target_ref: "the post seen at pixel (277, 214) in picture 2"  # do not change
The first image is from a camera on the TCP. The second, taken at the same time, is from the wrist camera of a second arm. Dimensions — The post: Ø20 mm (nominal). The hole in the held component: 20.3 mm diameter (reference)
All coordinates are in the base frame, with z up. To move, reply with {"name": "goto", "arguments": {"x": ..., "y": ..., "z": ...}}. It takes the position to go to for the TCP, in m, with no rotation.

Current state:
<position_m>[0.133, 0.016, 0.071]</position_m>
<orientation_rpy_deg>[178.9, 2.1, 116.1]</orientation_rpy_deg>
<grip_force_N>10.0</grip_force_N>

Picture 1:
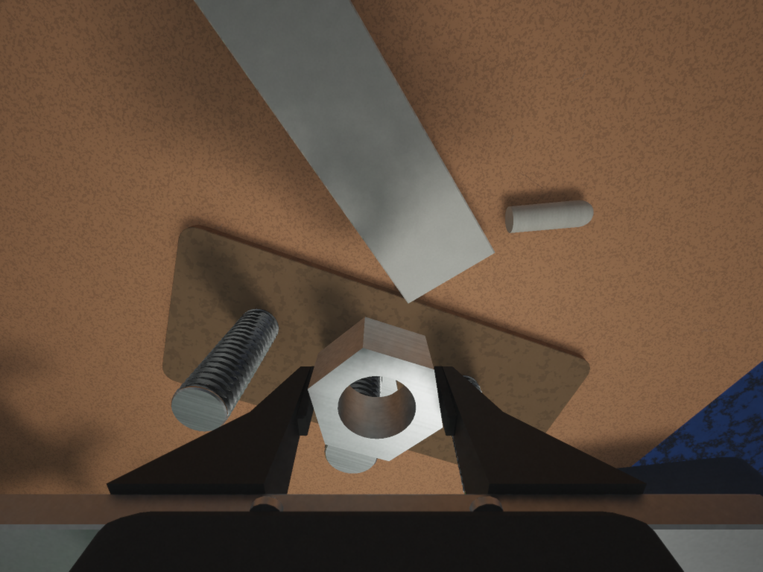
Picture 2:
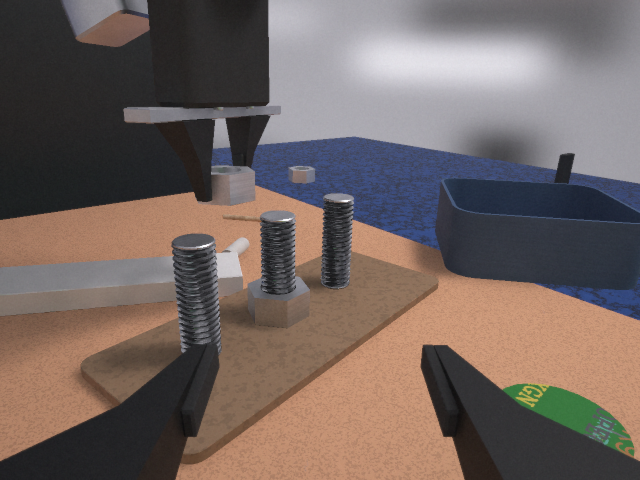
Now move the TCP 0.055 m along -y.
{"name": "goto", "arguments": {"x": 0.133, "y": -0.039, "z": 0.071}}
